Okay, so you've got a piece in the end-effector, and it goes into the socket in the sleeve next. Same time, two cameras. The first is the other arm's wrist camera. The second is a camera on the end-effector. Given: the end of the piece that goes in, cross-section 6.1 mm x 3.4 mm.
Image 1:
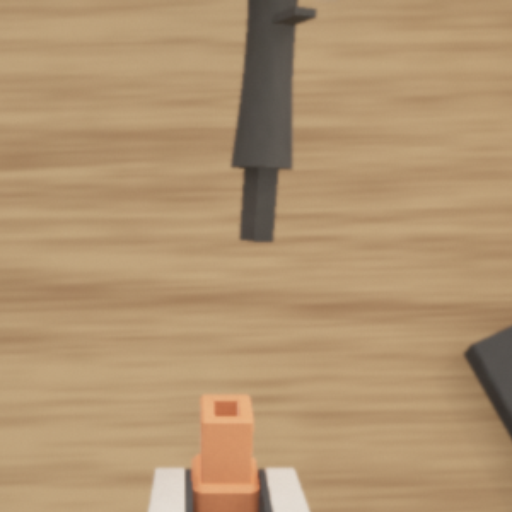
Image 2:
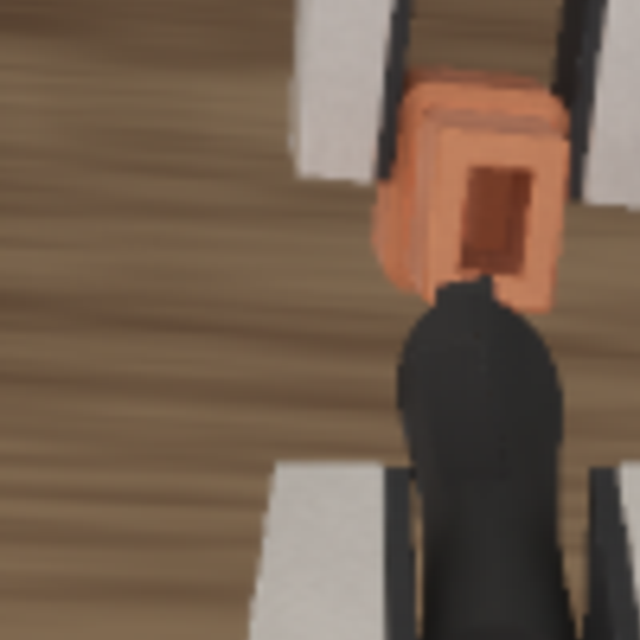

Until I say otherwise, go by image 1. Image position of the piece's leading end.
(255, 241)

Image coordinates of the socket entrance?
(226, 407)

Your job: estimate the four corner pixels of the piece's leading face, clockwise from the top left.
(239, 240), (258, 240), (273, 242), (253, 241)

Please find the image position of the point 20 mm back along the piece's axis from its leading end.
(265, 106)

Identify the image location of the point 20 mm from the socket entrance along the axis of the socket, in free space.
(229, 294)

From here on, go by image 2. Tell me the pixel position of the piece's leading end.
(474, 325)

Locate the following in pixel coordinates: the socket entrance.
(496, 222)

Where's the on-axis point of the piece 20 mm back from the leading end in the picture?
(485, 467)

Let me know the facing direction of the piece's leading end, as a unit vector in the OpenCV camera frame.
[-0.02, -0.47, 0.88]

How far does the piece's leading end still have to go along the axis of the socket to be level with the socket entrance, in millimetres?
28.0 mm

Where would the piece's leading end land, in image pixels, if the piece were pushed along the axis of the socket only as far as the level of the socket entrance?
(429, 247)

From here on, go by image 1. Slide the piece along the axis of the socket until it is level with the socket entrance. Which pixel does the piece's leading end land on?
(249, 402)

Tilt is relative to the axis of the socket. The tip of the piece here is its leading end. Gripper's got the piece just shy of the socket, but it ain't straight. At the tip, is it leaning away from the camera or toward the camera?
Toward

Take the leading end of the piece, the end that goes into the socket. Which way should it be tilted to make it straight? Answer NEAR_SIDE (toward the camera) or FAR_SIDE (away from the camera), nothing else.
FAR_SIDE

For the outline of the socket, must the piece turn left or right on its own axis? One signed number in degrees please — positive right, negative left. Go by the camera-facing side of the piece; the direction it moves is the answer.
-19

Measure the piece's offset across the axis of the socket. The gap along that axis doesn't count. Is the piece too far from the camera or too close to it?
Too far from the camera, by 2.3 mm.

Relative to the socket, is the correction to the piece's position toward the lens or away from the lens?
Toward the lens

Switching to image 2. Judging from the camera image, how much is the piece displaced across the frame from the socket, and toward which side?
4.4 mm toward the left

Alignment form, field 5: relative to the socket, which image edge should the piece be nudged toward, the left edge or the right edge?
Right edge
